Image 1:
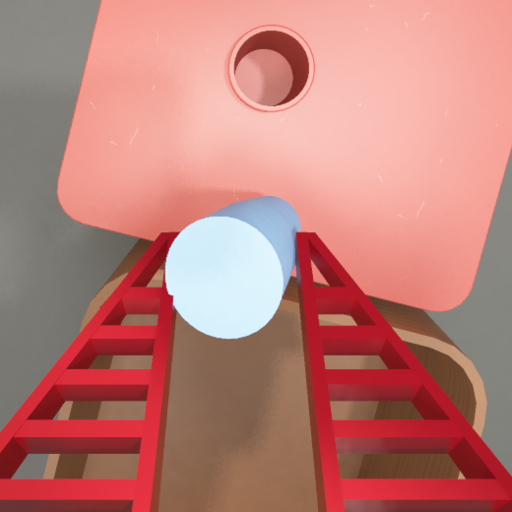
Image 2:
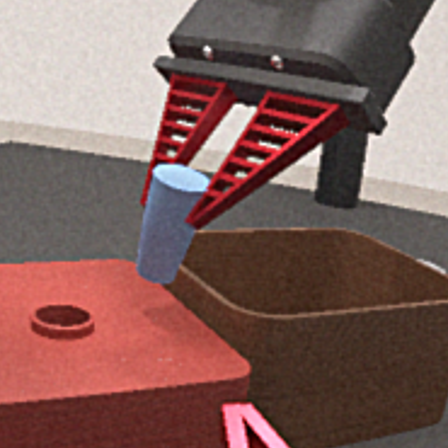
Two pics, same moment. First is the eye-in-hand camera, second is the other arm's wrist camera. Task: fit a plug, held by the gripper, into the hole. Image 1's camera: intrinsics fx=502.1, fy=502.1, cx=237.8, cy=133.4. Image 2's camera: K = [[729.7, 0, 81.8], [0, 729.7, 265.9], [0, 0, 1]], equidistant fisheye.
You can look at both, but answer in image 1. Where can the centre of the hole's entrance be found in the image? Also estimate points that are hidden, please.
(271, 68)
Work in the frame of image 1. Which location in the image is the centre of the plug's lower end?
(269, 226)
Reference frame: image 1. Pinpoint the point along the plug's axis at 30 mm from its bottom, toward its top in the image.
(235, 263)
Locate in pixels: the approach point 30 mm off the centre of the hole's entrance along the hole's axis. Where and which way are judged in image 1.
(282, 54)
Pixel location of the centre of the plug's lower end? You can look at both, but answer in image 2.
(155, 272)
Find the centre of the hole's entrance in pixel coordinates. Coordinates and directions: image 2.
(62, 315)
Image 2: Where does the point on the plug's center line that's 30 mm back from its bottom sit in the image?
(176, 197)
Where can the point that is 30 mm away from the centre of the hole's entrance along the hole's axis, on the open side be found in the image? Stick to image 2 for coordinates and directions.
(67, 227)
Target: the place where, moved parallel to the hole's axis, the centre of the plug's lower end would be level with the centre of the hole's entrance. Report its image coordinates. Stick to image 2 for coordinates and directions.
(152, 299)
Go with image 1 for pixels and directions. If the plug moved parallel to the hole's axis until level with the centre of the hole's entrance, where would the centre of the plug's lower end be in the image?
(267, 216)
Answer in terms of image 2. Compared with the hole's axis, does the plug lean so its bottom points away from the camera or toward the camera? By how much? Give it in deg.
Away, 13 deg
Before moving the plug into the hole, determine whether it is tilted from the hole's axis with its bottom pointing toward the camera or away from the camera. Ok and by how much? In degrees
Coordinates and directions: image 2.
Away, 13 deg
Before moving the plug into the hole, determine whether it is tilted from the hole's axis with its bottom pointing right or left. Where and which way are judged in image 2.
Left
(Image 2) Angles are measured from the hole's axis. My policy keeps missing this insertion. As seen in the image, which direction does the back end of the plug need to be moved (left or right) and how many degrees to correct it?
Left, 8 degrees
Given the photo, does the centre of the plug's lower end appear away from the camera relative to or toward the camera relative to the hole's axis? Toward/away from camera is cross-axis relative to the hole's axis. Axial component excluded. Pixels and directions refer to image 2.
Away
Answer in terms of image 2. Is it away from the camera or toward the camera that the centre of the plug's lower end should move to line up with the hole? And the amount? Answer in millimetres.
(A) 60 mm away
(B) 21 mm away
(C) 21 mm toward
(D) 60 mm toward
C
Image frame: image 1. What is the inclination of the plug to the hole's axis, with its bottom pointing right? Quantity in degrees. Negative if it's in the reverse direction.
15
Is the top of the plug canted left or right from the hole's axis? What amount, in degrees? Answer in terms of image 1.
Left, 15 deg
